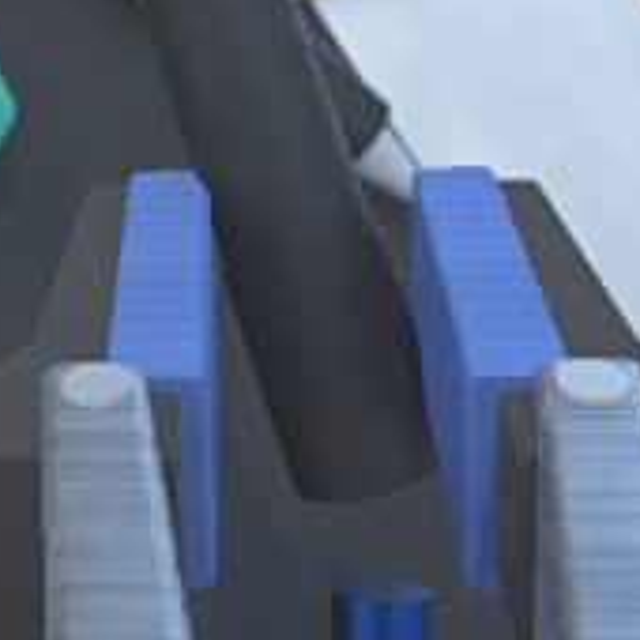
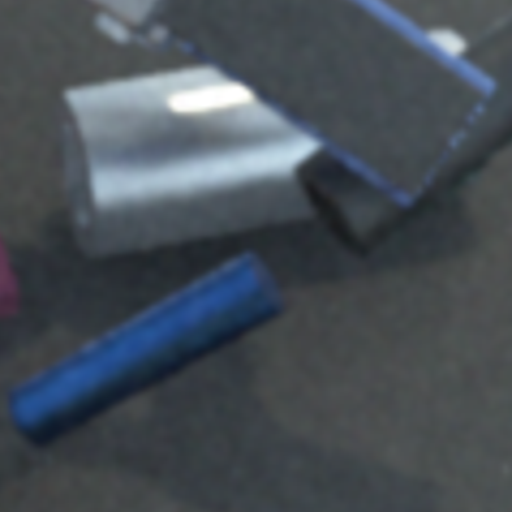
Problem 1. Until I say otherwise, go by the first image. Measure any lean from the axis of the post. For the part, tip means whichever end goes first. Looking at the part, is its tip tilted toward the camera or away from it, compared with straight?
away
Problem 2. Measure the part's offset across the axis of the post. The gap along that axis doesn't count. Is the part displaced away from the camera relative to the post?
No
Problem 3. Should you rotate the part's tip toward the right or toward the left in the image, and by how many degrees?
Toward the left, 19°
